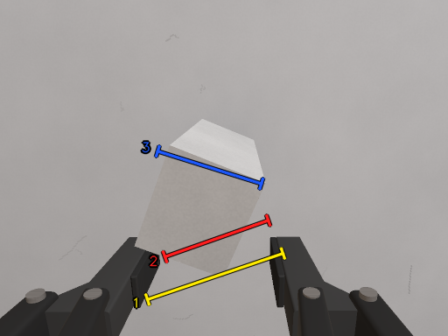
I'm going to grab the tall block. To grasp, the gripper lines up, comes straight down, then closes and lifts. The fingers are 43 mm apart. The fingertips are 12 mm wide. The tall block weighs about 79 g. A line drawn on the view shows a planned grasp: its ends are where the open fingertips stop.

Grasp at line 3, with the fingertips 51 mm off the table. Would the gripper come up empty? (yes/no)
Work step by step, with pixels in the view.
Open fingertips: [157, 151] and [261, 183]
Way in: clear.
The fingers overlap it by 35 mm from their tips.
Width at the pads: 29 mm
Once gripped, the pads press on it head-on.
Weight: about 79 g
Center of mass: [210, 178], 7 mm horizontally from the middle of where it's gripped
The pads can hold that.
Answer: no
